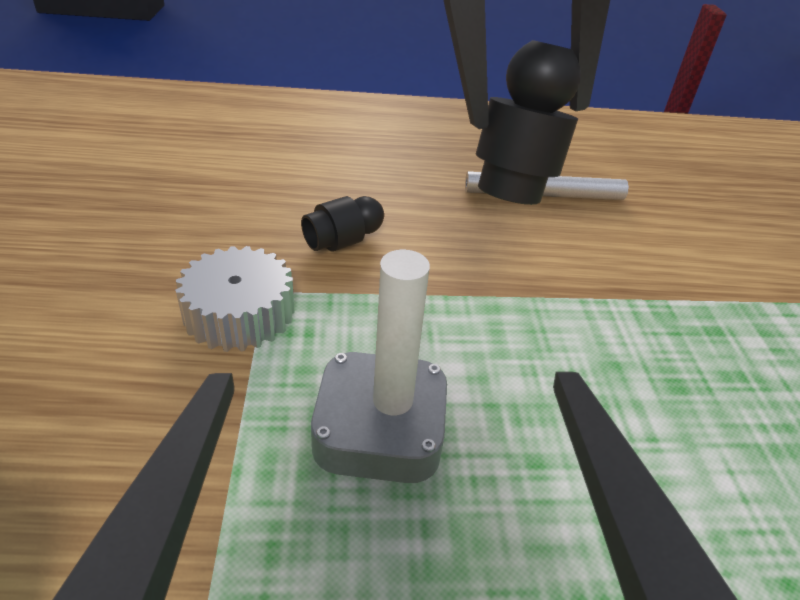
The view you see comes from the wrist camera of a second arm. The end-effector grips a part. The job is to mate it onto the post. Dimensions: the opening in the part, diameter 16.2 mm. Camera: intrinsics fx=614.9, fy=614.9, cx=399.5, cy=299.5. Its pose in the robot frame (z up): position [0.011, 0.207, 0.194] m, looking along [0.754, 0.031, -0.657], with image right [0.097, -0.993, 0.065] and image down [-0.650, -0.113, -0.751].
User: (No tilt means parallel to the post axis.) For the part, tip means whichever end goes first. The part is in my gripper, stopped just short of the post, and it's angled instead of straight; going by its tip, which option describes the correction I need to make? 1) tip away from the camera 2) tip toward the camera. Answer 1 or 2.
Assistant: 1
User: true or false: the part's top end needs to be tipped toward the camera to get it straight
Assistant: true
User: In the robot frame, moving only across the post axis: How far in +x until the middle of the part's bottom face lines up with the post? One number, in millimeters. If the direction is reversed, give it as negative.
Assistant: -12.7
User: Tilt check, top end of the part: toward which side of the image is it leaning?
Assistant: Right
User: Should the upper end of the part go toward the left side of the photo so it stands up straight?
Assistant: Yes
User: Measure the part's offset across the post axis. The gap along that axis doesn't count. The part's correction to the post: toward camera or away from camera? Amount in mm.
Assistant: Toward camera, 14.3 mm.
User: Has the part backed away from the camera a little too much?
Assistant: Yes
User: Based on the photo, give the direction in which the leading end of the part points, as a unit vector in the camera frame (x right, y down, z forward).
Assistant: [-0.21, 0.89, 0.41]
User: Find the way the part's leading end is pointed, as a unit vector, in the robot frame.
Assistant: [-0.29, 0.12, -0.95]
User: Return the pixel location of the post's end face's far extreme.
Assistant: (408, 250)
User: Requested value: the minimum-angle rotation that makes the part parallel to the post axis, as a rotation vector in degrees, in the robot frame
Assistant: [-7, -17, 0]
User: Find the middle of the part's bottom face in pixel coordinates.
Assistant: (508, 194)
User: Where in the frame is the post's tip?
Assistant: (405, 264)
